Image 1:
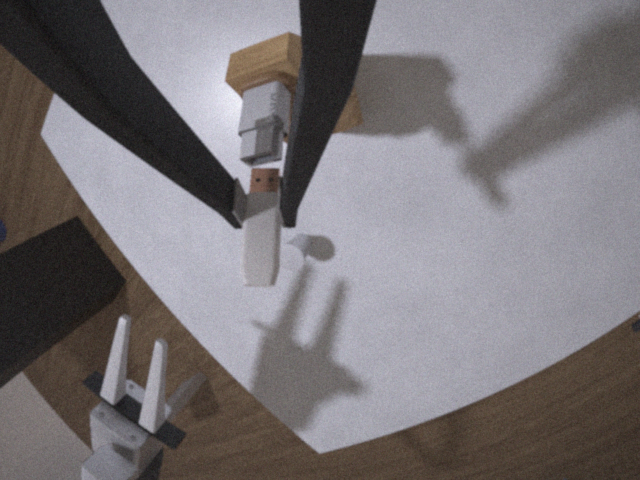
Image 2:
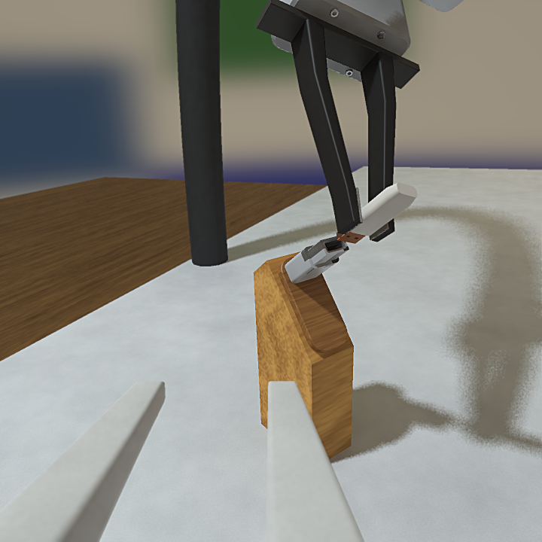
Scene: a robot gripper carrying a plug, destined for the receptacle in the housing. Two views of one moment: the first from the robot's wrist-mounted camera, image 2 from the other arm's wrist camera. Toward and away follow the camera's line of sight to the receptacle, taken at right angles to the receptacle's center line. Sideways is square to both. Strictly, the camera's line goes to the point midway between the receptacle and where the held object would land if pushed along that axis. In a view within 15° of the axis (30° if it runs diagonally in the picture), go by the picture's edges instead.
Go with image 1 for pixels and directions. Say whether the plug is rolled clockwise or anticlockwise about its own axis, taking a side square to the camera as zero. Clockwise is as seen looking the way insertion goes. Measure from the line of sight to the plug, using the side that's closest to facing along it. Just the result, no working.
Anticlockwise

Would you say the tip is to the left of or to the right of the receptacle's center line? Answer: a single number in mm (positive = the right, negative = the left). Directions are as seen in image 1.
+2.7

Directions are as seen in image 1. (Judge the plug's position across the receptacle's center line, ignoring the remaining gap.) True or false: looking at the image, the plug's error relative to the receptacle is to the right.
True

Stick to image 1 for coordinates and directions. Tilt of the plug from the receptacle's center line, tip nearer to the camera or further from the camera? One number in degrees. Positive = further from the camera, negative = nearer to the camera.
+1

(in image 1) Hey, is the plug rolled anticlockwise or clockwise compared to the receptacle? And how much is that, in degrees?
Clockwise, 23 degrees

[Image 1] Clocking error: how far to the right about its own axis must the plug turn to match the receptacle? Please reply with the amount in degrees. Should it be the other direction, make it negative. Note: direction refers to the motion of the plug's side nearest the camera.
-23

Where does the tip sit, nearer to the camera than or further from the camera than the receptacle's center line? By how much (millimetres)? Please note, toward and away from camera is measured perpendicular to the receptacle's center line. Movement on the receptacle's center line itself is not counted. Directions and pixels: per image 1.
Nearer, 2.1 mm

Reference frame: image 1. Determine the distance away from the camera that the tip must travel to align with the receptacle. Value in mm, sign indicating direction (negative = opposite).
+2.1

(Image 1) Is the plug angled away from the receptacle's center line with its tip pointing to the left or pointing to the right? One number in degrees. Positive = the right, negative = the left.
0
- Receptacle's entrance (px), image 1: [260, 159]
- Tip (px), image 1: [266, 170]
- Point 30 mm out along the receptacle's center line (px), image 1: [255, 224]
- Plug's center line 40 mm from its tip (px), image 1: [260, 262]
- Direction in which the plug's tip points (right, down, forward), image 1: [0.01, -0.96, 0.30]
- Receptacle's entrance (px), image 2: [334, 245]
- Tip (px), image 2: [345, 238]
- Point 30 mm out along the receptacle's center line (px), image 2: [368, 219]
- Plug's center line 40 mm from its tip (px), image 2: [394, 200]
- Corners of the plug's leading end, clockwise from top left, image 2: [335, 232], [354, 236], [355, 244], [336, 240]
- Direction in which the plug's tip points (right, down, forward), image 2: [-0.44, 0.39, 0.81]
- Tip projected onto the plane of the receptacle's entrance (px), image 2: [339, 243]
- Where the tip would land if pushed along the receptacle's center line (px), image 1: [267, 157]
